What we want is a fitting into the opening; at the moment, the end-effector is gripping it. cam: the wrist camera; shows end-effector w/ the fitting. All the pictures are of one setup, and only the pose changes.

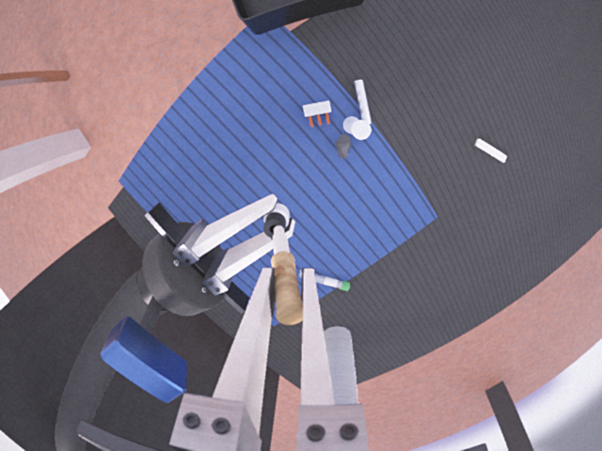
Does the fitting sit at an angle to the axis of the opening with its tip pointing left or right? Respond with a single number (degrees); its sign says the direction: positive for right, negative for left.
-9
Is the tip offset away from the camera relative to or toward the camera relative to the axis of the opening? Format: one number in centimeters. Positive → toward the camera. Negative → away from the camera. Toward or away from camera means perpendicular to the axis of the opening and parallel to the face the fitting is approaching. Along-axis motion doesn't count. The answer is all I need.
+0.21

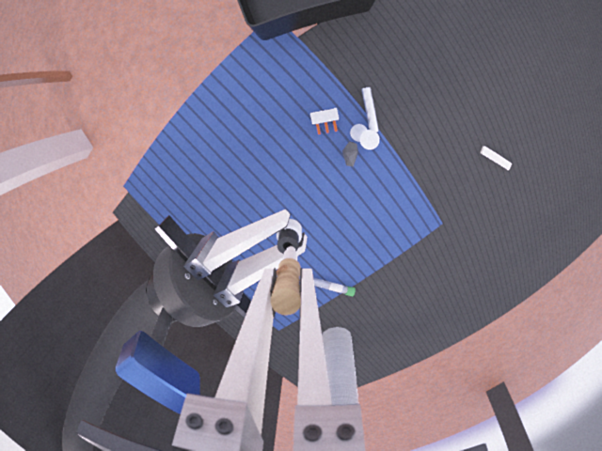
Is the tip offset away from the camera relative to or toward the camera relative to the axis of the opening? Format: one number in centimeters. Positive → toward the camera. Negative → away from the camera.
-0.30

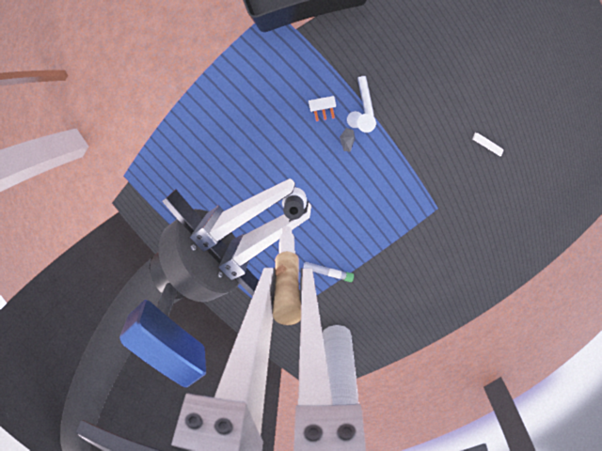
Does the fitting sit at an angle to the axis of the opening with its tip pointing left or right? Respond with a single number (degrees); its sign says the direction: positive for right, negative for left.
-3
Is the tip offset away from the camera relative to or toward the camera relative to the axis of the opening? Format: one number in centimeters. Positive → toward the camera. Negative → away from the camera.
-0.58
